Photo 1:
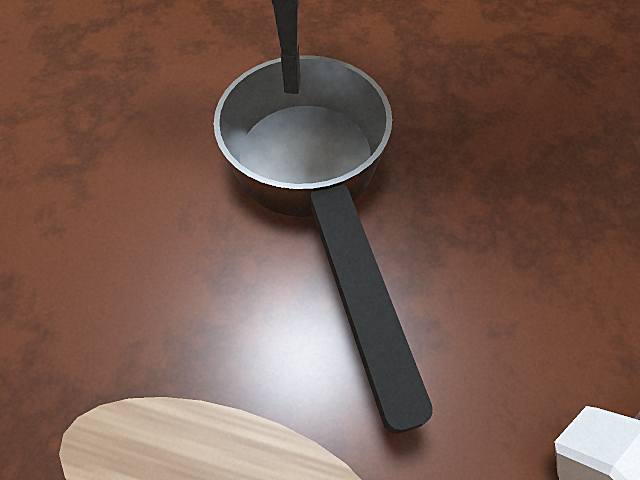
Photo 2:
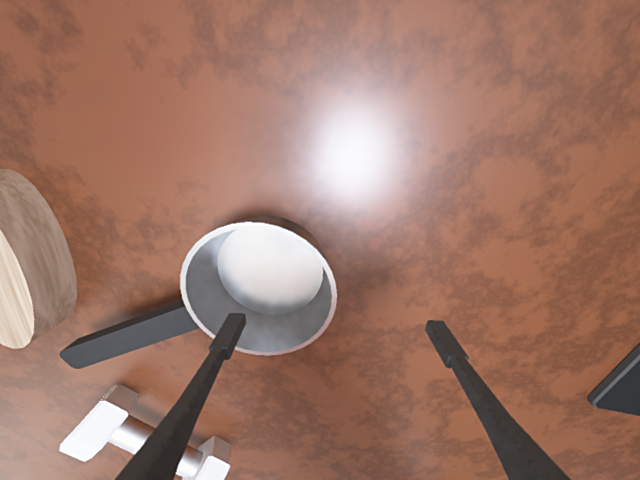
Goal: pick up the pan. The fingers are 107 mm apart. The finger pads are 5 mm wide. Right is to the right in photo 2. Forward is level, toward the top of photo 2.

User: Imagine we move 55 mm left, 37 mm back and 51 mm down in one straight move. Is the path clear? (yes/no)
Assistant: no

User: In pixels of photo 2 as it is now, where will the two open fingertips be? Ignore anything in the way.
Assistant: (207, 311) and (330, 315)

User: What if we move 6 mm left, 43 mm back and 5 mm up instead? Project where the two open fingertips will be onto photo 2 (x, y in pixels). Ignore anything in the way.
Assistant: (242, 376) and (408, 382)

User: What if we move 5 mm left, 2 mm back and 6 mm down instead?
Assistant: (241, 315) and (413, 321)

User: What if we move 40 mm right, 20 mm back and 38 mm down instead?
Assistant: (315, 306) and (452, 311)

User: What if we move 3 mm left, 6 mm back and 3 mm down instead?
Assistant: (243, 322) and (417, 329)

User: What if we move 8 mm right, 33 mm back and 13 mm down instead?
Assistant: (268, 343) and (421, 349)

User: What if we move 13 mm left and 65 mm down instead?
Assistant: (255, 266) and (379, 271)

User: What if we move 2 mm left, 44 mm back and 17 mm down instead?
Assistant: (257, 350) and (402, 355)
